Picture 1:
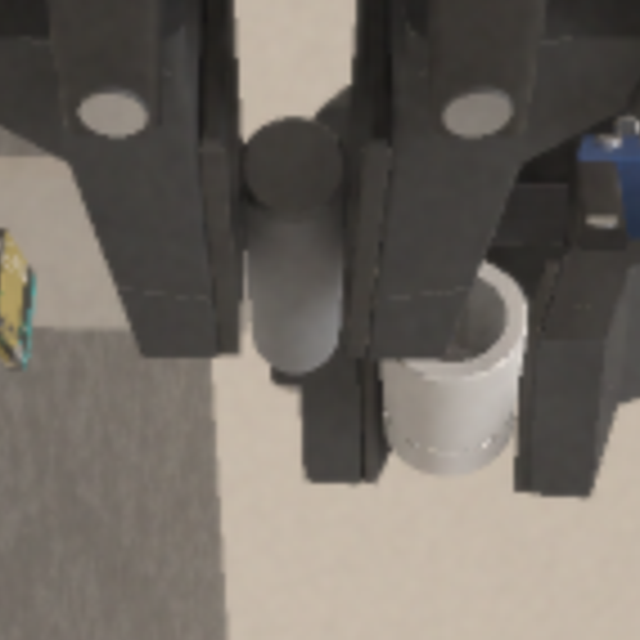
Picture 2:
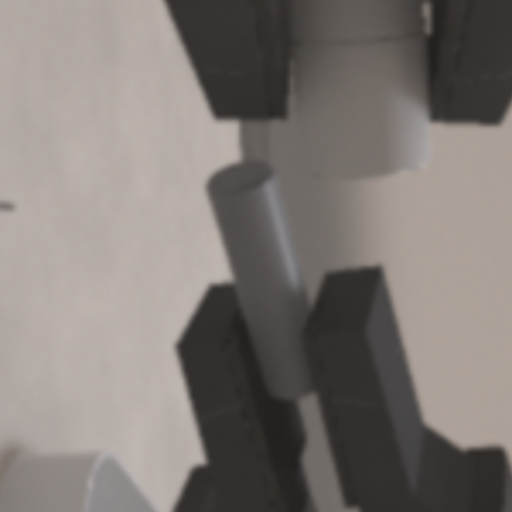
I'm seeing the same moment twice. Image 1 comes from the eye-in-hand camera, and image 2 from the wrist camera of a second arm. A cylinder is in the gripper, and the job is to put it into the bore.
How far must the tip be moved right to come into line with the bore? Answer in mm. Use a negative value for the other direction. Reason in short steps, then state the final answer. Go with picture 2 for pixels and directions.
Tip at (238, 174), bore at (366, 164)
Gap along the axis ≈ 1.1 mm
Pushed straight in, it lands at (237, 166)
Its miss has a component of 128.2 px left
Scale that way ≈ 7.09 px/mm
Offset = 128.2 / 7.09 = 18.1 mm
=> 18.1

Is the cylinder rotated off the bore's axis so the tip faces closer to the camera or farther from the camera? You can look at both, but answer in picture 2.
Closer

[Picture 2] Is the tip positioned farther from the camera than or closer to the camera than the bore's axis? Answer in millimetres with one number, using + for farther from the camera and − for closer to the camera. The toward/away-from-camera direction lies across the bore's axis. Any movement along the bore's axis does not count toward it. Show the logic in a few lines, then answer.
Picture 2: tip at (238, 174), bore at (366, 164)
Picture 1: tip at (295, 334), bore at (453, 316)
Let g be the gap along the axis, d the offset away from picture 2's camera, and s the offset to the right in picture 2
s ≈ -18.1 mm
In picture 2 it looks -0.1 mm out along the axis: 0.97 g - 0.22 d - 0.02 s = -0.1
In picture 1 it looks -2.1 mm out along the axis: 0.58 g - 0.8 d - 0.14 s = -2.1
Solving: g = 1.0 mm, d = 6.5 mm
=> 6.5

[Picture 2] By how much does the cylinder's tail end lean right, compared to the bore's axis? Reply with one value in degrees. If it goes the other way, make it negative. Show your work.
Tip at (238, 174)
30 mm back along its center line: (286, 342)
If it were straight, that would be at (262, 362)
The difference has a component of 24.6 px right
At about 6.26 px/mm, that's 24.6 / 6.26 = 3.9 mm
Its tail end leans asin(3.9 / 30) = 7° that way, so its tip points left
=> 7
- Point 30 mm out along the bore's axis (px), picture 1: (461, 134)
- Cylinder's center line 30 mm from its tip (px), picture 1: (294, 210)
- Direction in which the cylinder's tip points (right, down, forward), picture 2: [-0.20, -0.79, -0.58]
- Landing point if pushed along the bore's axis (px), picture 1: (296, 339)

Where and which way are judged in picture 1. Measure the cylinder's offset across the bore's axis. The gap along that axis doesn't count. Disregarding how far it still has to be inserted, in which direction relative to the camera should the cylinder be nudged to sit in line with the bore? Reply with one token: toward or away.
away

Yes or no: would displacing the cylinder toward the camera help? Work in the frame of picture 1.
No
